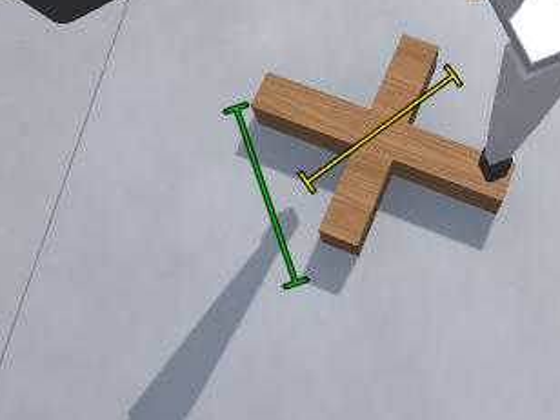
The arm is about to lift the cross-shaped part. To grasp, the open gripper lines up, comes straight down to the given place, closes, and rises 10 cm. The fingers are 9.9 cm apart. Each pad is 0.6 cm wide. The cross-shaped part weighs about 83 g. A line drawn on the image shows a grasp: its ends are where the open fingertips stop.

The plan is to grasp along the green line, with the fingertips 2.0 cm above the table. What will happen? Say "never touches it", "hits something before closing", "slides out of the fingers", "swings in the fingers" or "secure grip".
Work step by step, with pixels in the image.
Open fingertips: (236, 108) and (295, 283)
Way in: clear.
Between the pads: nothing. They close 0.5 cm to the side of it.
Answer: never touches it
